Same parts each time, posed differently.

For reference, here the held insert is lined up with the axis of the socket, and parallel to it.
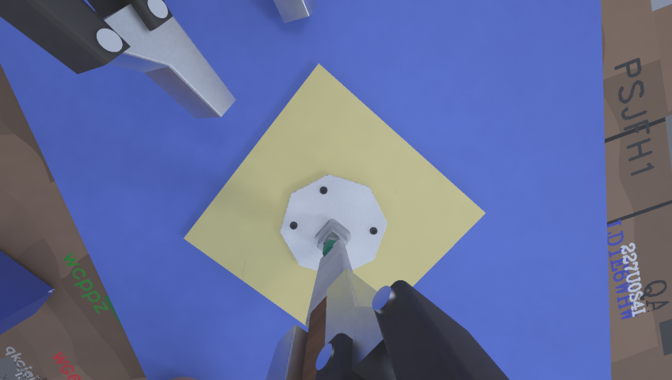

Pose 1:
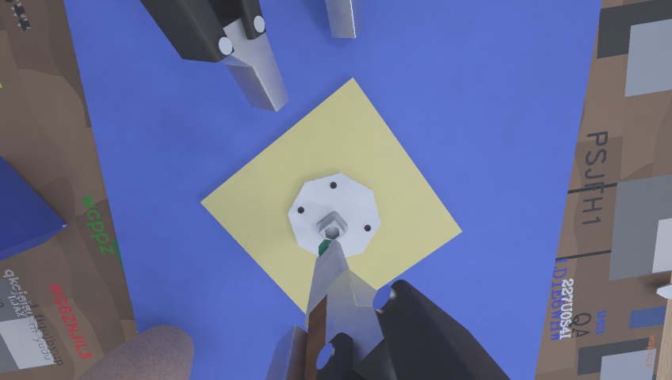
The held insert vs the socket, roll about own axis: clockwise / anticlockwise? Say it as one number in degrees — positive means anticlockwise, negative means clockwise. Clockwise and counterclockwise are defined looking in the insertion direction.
12.1
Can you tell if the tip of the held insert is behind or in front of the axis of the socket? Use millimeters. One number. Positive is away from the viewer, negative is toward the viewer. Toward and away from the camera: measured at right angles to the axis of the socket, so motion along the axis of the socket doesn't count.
-2.9
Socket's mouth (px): (332, 233)
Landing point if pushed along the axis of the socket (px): (328, 228)
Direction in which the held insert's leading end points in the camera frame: [-0.05, -0.21, 0.98]

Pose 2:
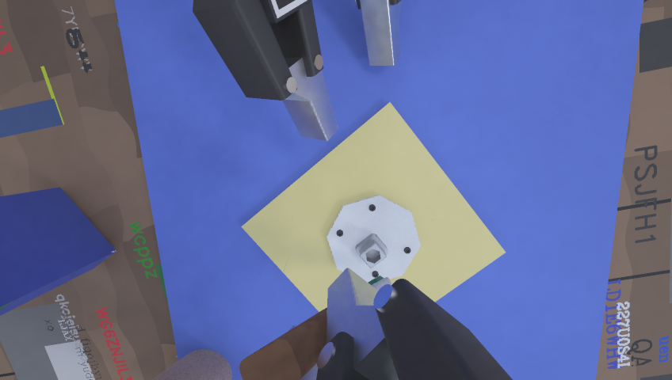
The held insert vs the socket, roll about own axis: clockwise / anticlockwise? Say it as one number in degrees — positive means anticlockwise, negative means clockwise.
-5.2
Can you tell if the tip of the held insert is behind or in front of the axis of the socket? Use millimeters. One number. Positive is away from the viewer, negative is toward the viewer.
1.9
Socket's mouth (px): (373, 256)
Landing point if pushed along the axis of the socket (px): (373, 259)
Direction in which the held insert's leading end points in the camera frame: [0.42, 0.11, 0.90]

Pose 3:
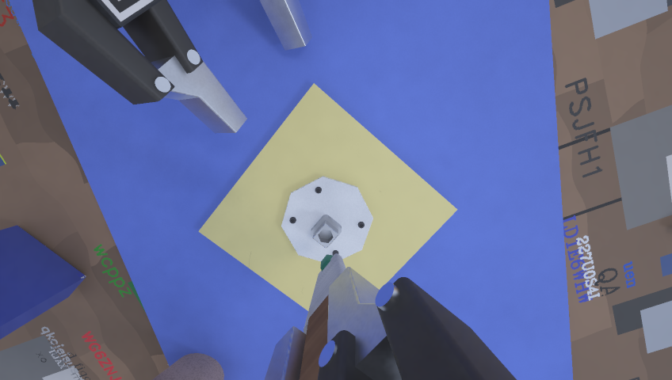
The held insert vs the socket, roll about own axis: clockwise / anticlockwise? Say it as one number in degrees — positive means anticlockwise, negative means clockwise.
1.3
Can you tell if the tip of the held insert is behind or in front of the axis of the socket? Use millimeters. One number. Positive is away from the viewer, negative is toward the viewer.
2.7
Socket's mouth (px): (325, 236)
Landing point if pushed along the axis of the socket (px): (330, 240)
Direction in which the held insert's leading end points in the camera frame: [-0.02, -0.08, 1.00]

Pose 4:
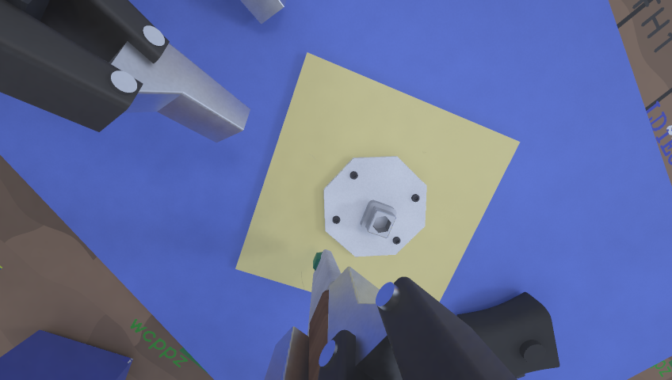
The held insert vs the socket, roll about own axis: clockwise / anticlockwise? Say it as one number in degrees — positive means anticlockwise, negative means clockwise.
-2.6
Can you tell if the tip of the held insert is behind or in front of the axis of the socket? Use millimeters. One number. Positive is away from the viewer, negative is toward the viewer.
9.0
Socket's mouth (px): (382, 224)
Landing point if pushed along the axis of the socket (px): (321, 258)
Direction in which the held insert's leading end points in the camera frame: [-0.09, -0.11, 0.99]

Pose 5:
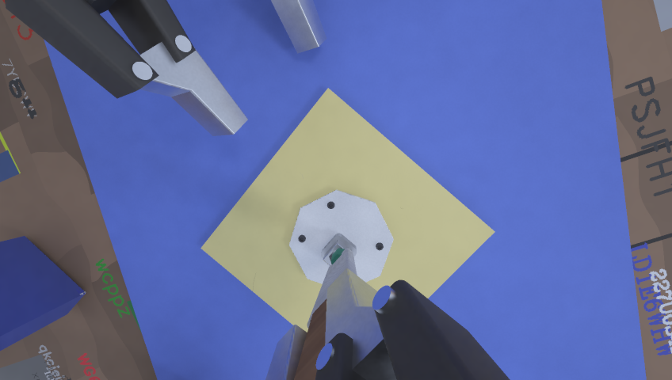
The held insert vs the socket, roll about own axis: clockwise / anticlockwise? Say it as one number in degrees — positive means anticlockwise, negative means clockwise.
-0.1
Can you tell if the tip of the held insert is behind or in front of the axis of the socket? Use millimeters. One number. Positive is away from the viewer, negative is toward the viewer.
-3.6
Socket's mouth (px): (337, 258)
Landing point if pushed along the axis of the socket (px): (342, 252)
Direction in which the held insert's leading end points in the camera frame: [0.08, -0.13, 0.99]

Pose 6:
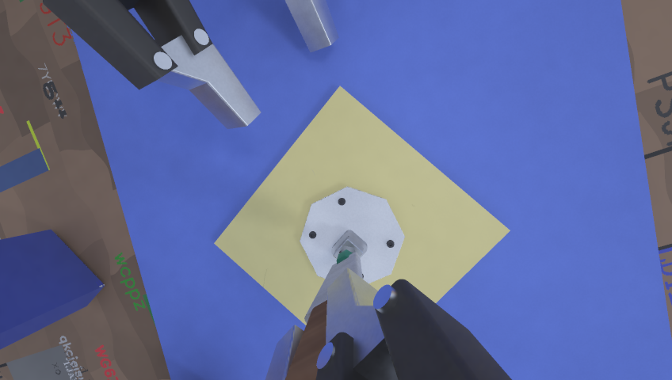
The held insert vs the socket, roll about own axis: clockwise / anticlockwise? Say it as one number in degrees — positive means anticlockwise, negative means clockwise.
-15.7
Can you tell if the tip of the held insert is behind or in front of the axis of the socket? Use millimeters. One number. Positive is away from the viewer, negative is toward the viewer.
0.0
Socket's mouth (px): (347, 254)
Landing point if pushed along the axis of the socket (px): (347, 254)
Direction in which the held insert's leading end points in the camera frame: [0.13, -0.11, 0.99]
